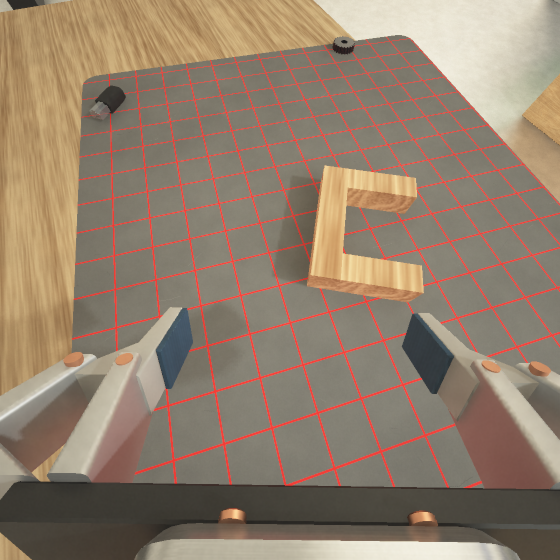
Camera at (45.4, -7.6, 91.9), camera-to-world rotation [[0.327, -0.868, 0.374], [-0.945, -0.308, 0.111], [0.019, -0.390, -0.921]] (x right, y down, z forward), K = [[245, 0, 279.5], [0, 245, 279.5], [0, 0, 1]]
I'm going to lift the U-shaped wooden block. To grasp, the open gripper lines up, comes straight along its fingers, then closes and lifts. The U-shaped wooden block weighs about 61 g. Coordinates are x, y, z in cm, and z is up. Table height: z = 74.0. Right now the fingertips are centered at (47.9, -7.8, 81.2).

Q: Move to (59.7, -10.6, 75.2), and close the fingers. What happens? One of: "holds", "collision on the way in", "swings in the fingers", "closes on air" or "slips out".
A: holds

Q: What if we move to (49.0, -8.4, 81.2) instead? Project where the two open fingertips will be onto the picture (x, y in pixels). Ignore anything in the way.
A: (215, 305) and (423, 310)

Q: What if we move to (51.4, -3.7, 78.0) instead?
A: (173, 262) and (324, 266)

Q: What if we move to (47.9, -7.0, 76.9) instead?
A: (199, 336) and (357, 339)

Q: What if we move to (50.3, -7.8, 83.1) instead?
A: (203, 257) and (438, 263)
